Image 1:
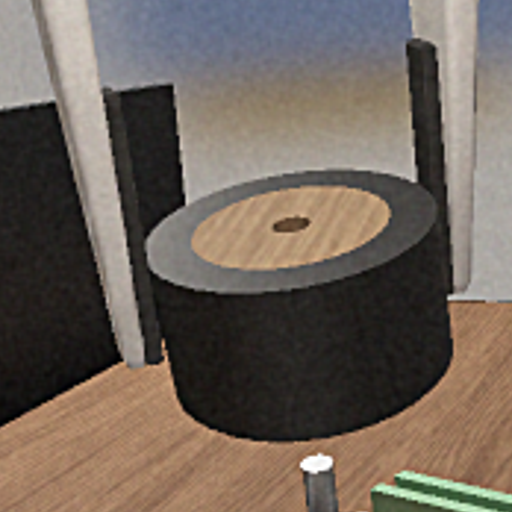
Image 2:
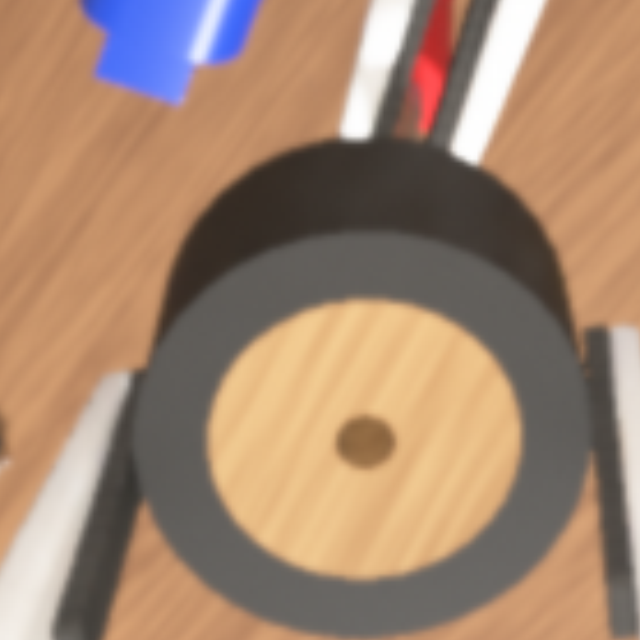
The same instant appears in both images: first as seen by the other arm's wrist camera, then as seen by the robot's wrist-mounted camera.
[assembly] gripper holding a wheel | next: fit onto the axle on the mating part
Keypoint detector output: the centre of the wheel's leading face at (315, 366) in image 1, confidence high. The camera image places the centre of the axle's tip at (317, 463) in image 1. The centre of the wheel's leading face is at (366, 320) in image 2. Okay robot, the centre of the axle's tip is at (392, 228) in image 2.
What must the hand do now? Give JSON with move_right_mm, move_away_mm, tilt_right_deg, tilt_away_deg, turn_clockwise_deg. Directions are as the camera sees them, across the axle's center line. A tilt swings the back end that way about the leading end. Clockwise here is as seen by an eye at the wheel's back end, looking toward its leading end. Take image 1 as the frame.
{"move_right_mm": -1.3, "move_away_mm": -2.6, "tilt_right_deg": 3, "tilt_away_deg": 4, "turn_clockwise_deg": 0}
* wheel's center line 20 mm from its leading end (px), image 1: (291, 229)
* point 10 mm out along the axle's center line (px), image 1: (309, 397)
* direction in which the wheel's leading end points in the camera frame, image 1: [0.12, 0.90, 0.43]
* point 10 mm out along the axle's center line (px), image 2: (386, 280)
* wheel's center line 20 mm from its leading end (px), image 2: (365, 437)
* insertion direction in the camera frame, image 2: [-0.01, -0.33, 0.95]
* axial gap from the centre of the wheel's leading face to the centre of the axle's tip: 13 mm
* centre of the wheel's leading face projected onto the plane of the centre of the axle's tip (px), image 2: (375, 249)
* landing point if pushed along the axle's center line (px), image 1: (325, 452)

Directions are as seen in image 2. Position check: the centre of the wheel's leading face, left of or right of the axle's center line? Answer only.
left

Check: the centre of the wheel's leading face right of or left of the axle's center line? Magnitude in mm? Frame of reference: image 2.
left, 1 mm
